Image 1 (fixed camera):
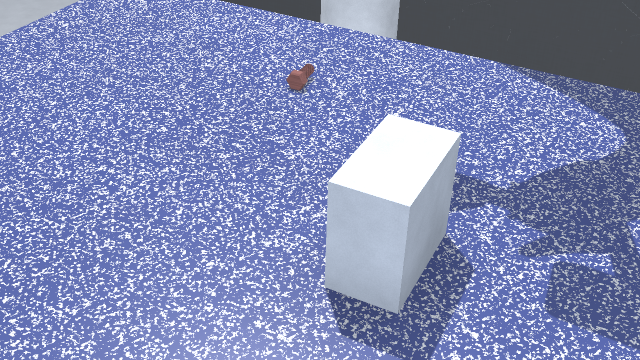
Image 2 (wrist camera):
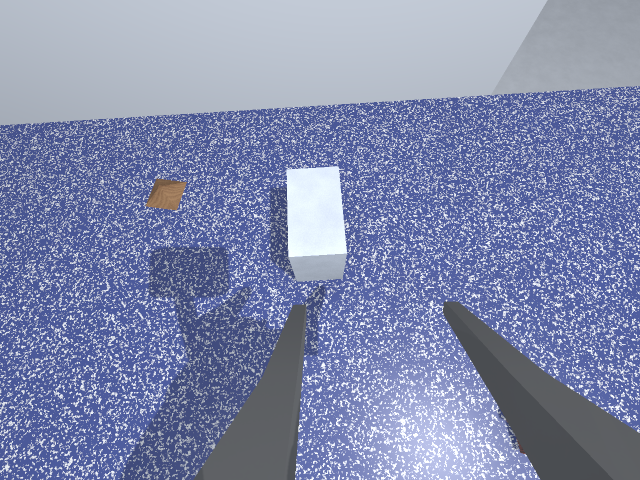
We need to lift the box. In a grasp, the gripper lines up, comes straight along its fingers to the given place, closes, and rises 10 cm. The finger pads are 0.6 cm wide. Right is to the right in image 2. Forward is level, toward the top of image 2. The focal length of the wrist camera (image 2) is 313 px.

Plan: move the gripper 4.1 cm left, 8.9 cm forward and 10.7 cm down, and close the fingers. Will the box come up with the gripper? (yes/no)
no

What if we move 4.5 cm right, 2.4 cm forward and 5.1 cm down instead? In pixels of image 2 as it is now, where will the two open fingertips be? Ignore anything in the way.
(383, 284) and (481, 282)
